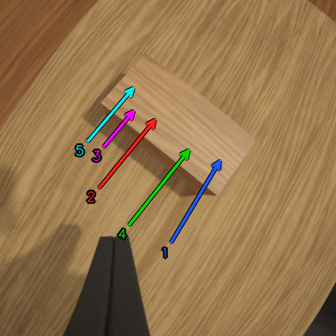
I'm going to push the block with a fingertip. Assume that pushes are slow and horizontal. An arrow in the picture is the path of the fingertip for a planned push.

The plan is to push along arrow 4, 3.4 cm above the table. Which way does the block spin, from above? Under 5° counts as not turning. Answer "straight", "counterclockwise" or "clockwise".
counterclockwise
